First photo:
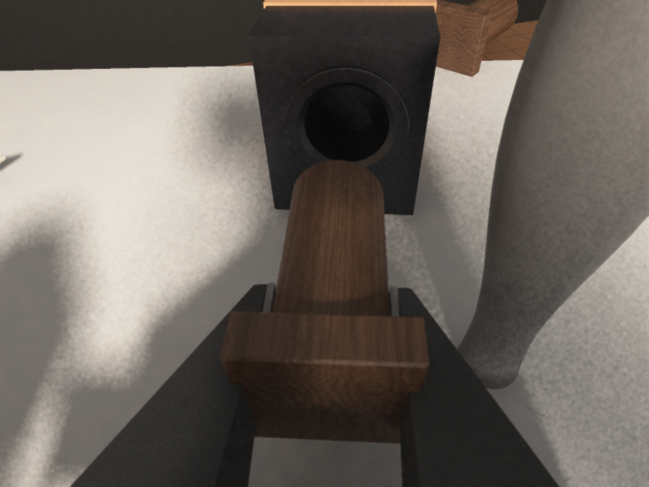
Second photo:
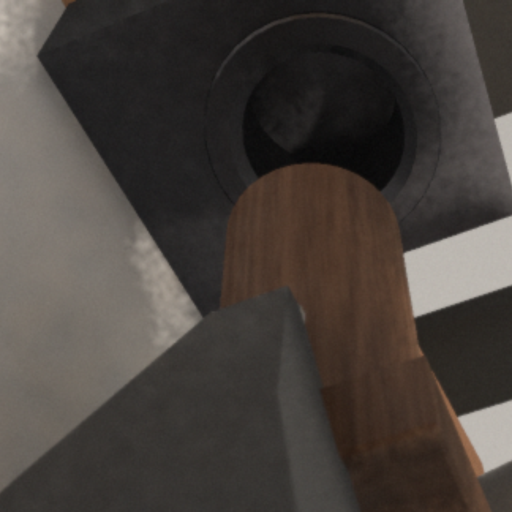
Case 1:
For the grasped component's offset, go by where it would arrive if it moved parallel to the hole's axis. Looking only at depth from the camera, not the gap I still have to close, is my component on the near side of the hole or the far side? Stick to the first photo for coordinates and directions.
It's on the far side.
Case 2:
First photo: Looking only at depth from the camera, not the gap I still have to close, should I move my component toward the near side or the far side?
Toward the near side.
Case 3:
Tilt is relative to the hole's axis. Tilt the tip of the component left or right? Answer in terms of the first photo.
Right
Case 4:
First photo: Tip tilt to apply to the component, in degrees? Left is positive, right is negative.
-3°
